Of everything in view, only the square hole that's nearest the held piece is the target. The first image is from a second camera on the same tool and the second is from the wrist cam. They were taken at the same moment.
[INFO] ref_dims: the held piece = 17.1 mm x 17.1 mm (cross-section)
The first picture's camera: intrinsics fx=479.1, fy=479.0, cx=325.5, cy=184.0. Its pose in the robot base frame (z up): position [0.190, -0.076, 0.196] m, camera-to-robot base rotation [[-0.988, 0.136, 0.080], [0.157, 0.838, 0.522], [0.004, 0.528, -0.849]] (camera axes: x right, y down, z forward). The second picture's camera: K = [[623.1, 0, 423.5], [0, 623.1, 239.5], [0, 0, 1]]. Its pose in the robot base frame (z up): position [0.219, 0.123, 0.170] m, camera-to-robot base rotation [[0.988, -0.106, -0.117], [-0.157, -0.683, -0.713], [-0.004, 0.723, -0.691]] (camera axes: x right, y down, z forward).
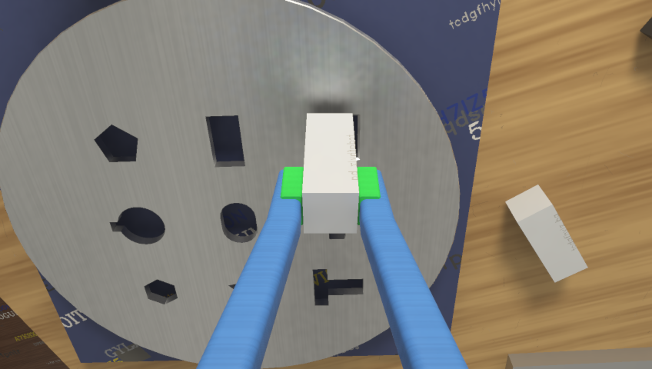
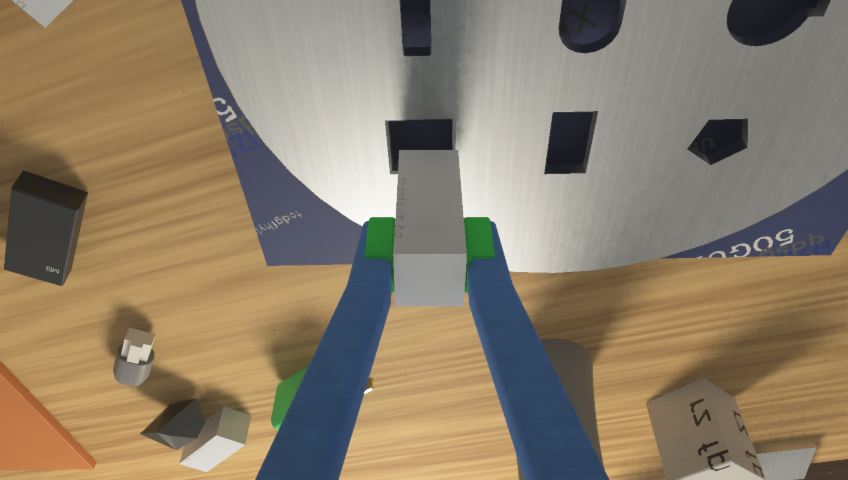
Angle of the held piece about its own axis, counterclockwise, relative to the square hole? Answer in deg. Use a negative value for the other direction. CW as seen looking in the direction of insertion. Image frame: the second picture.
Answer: -2
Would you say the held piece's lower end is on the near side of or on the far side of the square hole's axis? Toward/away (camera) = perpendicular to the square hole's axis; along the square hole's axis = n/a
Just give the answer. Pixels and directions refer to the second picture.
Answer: far side
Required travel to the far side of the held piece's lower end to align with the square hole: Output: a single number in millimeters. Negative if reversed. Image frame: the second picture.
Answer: -6
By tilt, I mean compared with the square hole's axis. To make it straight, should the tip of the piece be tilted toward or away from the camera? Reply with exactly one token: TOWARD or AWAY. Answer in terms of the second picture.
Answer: TOWARD
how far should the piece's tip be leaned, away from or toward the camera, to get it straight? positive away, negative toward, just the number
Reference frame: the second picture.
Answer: -7°
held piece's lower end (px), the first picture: (329, 132)
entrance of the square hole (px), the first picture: (334, 138)
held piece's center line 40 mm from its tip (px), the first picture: (330, 200)
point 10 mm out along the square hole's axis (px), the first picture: (335, 150)
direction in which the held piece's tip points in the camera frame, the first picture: [0.00, -0.63, 0.78]
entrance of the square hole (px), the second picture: (421, 147)
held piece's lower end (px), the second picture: (428, 175)
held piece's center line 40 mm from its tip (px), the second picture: (429, 263)
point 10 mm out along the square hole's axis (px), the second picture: (421, 169)
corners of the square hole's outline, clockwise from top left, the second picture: (387, 122), (453, 120), (453, 171), (392, 172)
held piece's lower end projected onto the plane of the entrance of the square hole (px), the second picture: (428, 162)
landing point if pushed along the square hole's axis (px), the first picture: (329, 126)
